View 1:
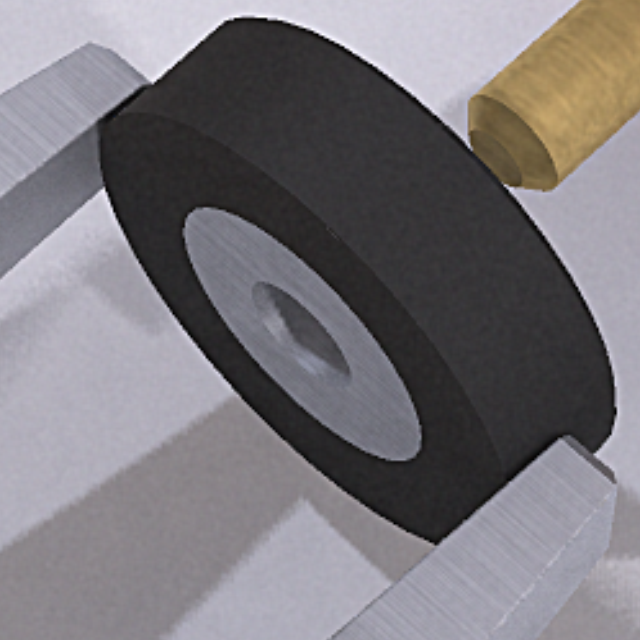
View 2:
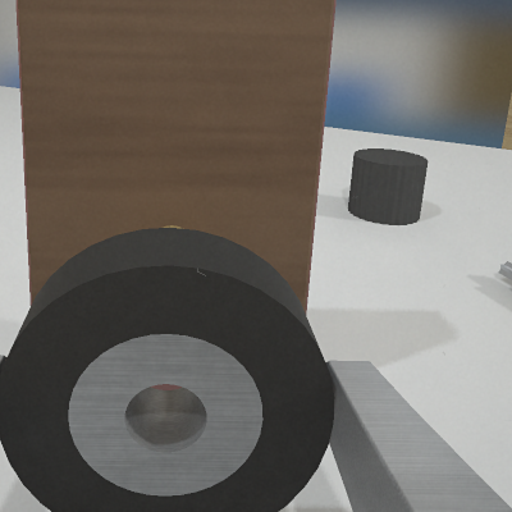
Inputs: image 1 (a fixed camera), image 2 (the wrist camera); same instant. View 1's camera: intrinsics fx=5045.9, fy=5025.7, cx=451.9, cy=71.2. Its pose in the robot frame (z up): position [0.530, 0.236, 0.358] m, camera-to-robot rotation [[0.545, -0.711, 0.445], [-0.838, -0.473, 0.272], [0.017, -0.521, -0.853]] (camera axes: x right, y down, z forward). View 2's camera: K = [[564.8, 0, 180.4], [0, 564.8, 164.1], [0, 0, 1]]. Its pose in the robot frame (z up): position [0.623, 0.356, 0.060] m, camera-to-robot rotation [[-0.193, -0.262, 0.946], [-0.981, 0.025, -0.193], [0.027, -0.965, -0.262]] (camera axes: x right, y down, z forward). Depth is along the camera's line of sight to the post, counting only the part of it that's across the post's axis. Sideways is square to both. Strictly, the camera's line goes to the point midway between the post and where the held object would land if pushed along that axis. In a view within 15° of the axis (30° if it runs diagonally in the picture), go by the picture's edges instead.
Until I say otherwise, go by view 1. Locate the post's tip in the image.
(495, 158)

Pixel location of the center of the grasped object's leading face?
(413, 232)

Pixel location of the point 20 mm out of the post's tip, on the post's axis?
(321, 314)

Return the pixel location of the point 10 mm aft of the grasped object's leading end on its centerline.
(326, 312)

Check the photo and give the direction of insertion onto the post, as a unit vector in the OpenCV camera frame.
[0.69, -0.61, 0.39]

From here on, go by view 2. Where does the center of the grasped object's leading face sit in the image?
(167, 360)

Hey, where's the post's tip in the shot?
(170, 322)

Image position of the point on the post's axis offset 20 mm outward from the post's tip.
(169, 400)

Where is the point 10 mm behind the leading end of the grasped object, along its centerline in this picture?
(166, 404)

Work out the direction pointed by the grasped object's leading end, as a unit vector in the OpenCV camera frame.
[-0.01, -0.28, 0.96]

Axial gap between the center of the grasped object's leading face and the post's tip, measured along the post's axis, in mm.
9 mm

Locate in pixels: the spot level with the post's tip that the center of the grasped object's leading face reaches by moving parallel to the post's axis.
(167, 329)

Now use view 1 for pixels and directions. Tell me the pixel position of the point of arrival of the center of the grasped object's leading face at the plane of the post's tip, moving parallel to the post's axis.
(490, 163)

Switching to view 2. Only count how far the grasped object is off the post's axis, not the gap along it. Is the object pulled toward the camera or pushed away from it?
pushed

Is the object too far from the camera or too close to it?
Too far from the camera, by 1 mm.

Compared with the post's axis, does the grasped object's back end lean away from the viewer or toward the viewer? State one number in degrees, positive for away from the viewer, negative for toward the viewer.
1

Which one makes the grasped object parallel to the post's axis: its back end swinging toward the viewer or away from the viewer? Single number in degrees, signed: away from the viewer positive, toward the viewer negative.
-1
